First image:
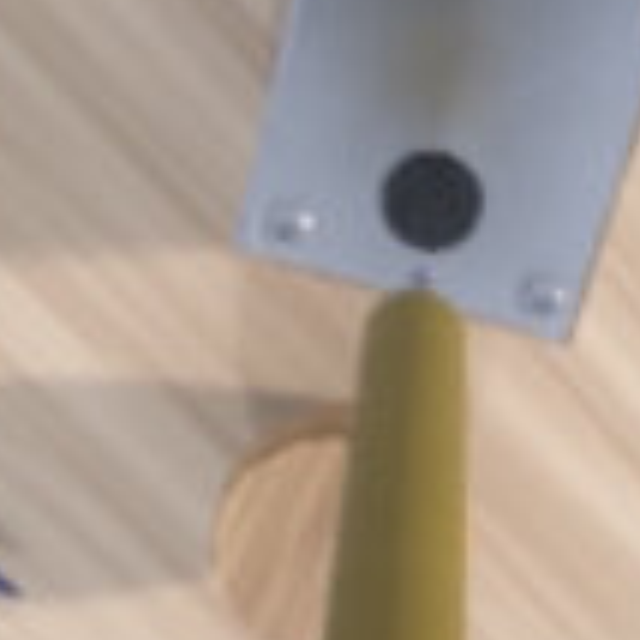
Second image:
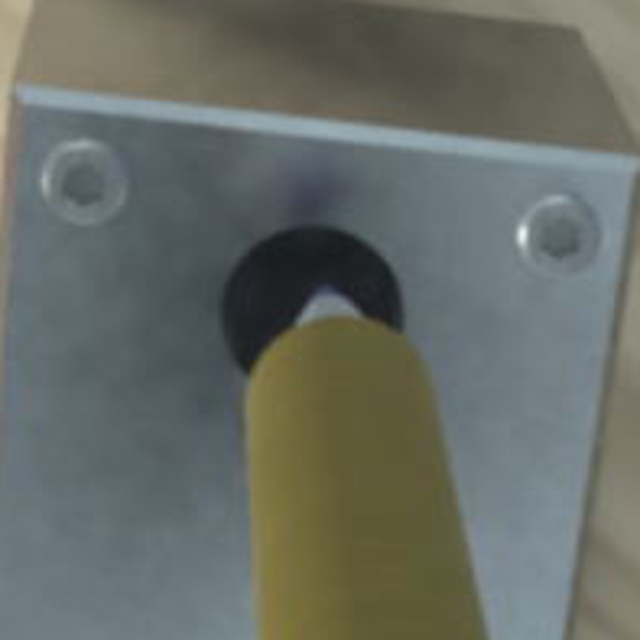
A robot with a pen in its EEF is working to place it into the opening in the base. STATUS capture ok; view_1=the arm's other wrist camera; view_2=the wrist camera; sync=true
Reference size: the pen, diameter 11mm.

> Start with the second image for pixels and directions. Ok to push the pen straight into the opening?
Not yet. Shift the pen 1.0 mm left and 4.8 mm farther from the camera. Then guide it straight in.
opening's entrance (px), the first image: (431, 201)
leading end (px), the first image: (419, 273)
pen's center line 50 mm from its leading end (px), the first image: (407, 442)
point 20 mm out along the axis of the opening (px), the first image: (429, 257)
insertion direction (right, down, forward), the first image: [-0.05, -0.50, 0.86]
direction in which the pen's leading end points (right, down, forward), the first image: [-0.05, -0.48, 0.88]
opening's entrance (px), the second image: (312, 315)
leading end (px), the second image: (325, 294)
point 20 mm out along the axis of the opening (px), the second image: (321, 404)
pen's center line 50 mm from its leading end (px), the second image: (365, 590)
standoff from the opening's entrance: 11.9 mm
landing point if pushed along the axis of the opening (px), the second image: (320, 246)
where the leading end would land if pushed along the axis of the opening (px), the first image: (421, 239)

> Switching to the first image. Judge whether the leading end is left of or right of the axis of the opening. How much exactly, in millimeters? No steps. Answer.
left, 1.0 mm

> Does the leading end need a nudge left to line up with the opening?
no

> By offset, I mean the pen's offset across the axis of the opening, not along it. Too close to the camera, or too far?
Too far.
